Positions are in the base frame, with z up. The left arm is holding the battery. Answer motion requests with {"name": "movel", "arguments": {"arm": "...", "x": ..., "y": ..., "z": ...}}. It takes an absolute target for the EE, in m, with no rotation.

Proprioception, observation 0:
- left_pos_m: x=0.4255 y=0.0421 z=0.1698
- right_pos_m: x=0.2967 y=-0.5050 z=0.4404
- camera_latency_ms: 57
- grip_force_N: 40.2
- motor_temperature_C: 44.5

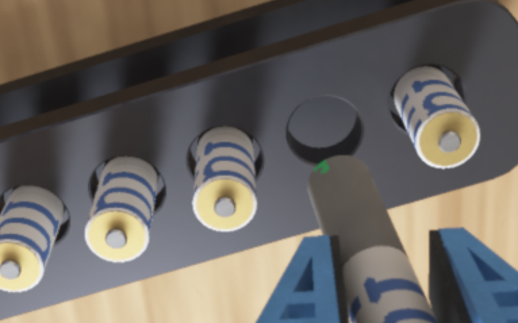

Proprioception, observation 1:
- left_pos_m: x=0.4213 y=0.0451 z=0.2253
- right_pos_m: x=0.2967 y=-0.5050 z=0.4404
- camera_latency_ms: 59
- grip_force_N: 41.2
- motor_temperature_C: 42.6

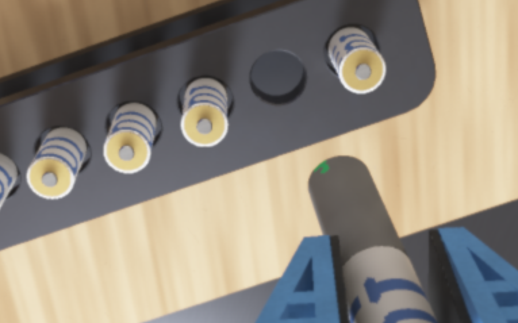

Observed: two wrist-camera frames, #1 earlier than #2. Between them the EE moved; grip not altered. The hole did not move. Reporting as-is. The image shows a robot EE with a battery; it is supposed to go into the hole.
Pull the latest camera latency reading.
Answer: 59 ms
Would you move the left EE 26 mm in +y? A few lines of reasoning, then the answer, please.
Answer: Now at x=0.4213 y=0.0451 z=0.2253
Move by x=0.0000 y=0.0260 z=0.0000
x: 0.4213 + 0.0000 = 0.4213
y: 0.0451 + 0.0260 = 0.0711
z: 0.2253 + 0.0000 = 0.2253
Answer: {"name": "movel", "arguments": {"arm": "left", "x": 0.4213, "y": 0.0711, "z": 0.2253}}
